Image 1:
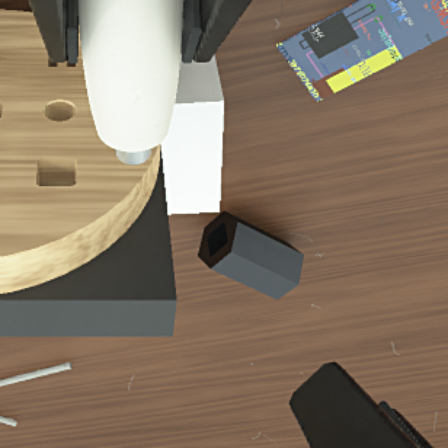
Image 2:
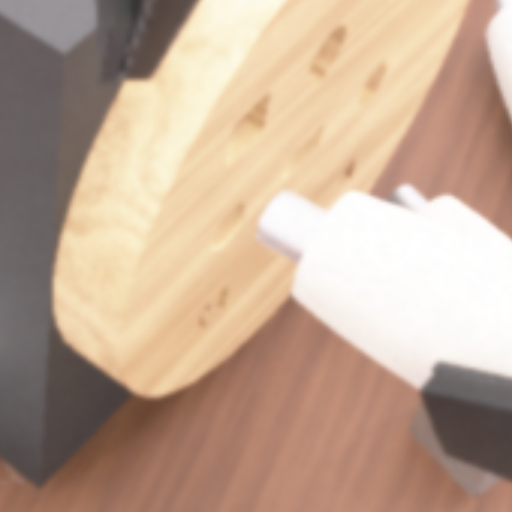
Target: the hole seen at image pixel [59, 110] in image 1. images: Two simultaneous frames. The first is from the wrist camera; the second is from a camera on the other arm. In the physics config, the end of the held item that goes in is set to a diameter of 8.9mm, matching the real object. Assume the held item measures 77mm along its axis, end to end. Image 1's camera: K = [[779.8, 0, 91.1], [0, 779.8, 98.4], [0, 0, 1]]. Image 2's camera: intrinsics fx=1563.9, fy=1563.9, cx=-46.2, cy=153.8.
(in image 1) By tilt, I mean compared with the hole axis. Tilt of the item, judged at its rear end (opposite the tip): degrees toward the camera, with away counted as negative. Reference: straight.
2°

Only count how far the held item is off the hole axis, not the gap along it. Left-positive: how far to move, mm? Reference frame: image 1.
20 mm

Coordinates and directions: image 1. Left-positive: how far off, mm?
-20 mm

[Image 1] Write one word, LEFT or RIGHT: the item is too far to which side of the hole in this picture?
RIGHT

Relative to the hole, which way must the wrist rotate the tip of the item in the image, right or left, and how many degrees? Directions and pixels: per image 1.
Left, 3 degrees

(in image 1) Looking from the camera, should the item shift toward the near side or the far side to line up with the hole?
Far side

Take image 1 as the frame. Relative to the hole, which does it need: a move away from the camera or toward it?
away
